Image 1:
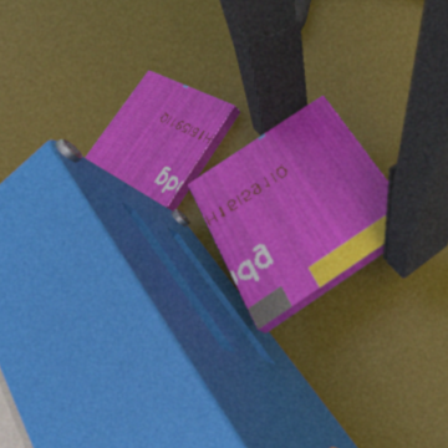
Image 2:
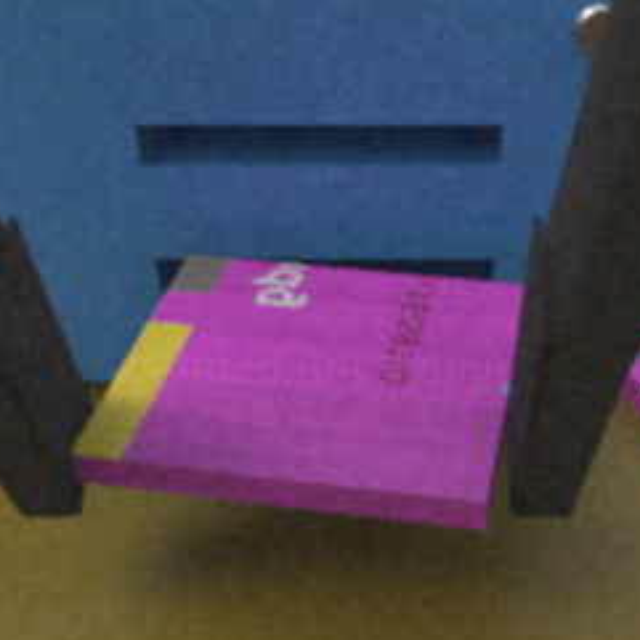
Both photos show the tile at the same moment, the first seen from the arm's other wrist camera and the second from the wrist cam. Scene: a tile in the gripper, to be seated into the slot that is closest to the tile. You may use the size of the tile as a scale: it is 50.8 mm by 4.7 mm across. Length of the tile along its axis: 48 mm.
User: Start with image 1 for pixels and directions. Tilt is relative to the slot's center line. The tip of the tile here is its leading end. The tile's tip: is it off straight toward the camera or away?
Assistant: Away, by 3°.

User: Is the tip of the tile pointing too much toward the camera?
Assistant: No

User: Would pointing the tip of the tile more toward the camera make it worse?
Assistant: No

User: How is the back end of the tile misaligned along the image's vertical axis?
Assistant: Tilted down

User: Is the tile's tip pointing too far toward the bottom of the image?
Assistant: No

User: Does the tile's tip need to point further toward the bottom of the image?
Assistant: Yes

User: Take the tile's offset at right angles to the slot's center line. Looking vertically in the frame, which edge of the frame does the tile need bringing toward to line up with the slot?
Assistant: The bottom edge
